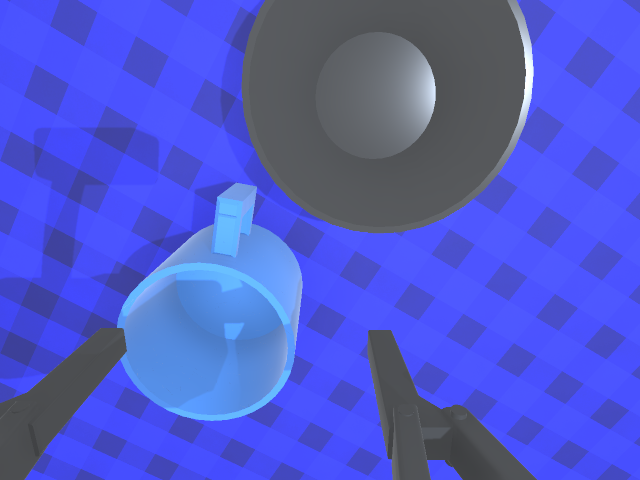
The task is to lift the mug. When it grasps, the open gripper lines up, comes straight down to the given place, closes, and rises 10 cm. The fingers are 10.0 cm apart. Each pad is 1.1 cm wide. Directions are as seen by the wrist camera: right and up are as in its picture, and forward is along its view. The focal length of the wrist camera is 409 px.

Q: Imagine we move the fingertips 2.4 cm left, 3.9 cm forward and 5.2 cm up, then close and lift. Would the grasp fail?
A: No.

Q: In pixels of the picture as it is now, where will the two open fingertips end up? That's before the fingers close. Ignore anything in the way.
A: (114, 219) and (311, 220)

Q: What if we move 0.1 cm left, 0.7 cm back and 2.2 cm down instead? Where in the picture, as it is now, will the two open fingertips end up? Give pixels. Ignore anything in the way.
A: (114, 399) and (367, 401)

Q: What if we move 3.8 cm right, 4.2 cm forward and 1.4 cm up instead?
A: (237, 293) and (432, 295)

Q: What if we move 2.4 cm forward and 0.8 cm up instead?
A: (149, 311) and (361, 313)

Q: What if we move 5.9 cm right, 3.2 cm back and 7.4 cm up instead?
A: (255, 143) and (554, 145)
